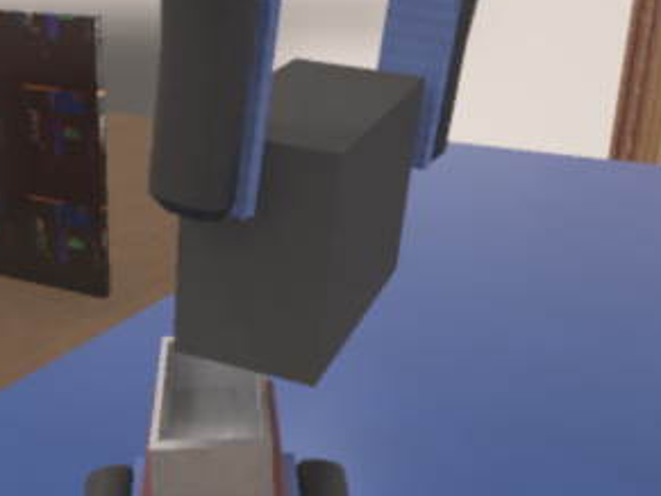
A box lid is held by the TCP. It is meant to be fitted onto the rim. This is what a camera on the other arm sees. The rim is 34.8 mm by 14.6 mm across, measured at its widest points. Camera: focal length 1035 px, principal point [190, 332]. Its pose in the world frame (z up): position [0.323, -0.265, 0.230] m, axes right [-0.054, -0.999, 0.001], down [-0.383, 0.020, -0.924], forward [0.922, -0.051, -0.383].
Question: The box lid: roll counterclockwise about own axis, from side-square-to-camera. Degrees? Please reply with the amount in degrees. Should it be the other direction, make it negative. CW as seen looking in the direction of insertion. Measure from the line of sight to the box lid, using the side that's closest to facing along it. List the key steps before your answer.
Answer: Across its leading end, its midline runs from [231, 293] to [360, 323]
Square to the camera, that would run from [226, 301] to [362, 314]
So it's rolled about 17° clockwise
So: -17

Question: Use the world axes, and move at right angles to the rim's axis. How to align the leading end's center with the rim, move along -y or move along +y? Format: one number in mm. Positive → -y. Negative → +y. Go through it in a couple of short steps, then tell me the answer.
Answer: Move right ≈ -11.6 mm, along [-0.10, -0.99, 0.05]
Move farther from the camera ≈ -10.6 mm, along [0.99, -0.10, 0.00]
y: -11.6 × -0.99 + -10.6 × -0.1 = 12.5 mm
So: -12.5

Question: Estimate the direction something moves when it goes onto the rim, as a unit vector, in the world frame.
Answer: [-0.01, -0.05, -1.00]

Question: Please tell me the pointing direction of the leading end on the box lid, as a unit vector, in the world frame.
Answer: [0.10, 0.04, -0.99]

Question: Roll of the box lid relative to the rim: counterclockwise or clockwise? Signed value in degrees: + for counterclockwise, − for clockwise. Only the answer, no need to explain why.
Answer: -23

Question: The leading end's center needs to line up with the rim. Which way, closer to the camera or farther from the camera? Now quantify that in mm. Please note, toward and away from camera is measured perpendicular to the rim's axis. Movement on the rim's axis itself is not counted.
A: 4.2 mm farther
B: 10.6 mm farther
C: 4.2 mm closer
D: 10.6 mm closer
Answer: D

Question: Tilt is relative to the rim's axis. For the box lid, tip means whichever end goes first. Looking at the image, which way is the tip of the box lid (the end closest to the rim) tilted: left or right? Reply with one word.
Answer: left

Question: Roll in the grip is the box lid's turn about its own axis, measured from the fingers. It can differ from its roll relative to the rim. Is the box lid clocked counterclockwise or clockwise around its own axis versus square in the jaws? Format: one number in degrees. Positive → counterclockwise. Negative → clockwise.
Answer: 14

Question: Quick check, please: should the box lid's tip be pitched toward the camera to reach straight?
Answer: Yes

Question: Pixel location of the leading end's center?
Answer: [294, 307]

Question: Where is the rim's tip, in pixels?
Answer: [211, 384]

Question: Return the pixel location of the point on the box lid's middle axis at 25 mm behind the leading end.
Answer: [311, 134]

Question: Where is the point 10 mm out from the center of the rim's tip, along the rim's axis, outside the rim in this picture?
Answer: [207, 314]

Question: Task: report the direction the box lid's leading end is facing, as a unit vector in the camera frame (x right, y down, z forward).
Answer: [-0.04, 0.88, 0.47]

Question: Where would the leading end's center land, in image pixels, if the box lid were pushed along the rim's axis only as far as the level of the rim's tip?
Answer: [294, 350]

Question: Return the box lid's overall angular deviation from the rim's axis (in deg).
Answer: 8 deg
